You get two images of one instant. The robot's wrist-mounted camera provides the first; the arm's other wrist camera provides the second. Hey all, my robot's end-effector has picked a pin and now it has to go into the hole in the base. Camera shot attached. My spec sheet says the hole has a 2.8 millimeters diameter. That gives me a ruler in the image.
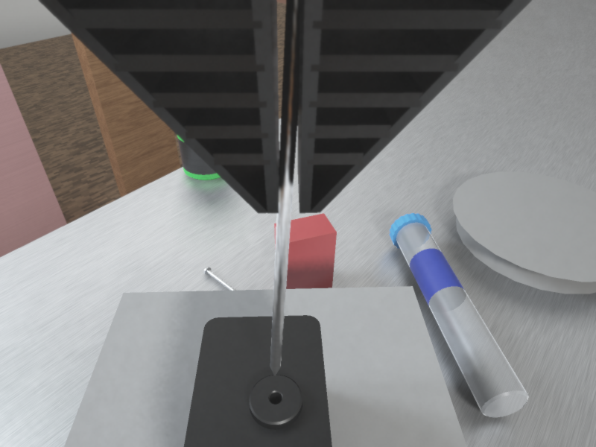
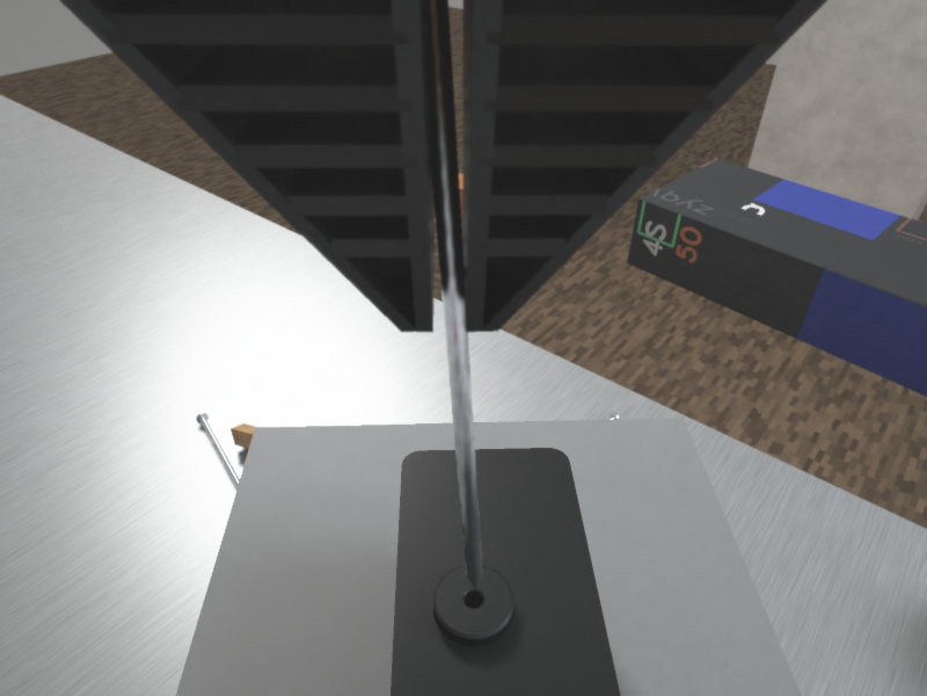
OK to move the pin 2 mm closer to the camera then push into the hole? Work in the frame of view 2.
No. That move goes the wrong way. Tilt the pin's upper end 3° right, pivoting on its lower end. Move the pin 2 mm farther from the camera. Then push it straight in.
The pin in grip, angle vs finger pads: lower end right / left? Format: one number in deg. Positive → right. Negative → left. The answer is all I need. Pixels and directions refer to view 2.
3
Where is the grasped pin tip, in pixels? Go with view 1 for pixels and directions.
(274, 375)
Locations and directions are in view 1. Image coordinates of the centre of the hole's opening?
(275, 397)
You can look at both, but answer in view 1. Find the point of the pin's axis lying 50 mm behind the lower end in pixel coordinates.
(285, 182)
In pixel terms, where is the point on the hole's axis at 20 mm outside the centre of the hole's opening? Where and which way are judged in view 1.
(273, 342)
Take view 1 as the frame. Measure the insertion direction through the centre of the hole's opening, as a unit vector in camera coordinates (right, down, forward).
[-0.01, 0.79, 0.62]
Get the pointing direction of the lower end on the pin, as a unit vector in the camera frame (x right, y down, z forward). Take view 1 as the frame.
[-0.07, 0.79, 0.61]
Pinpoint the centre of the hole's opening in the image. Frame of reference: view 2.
(473, 598)
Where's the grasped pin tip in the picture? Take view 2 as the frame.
(475, 587)
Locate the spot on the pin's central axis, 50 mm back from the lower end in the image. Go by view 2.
(453, 290)
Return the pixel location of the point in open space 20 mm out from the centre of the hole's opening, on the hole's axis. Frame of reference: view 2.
(476, 513)
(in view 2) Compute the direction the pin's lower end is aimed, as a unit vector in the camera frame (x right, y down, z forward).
[0.05, 0.78, 0.62]
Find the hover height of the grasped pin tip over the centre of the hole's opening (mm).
6 mm
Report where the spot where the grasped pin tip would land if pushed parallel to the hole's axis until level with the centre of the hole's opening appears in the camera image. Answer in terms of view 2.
(474, 610)
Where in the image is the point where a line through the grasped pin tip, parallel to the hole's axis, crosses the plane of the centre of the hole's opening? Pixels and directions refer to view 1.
(275, 389)
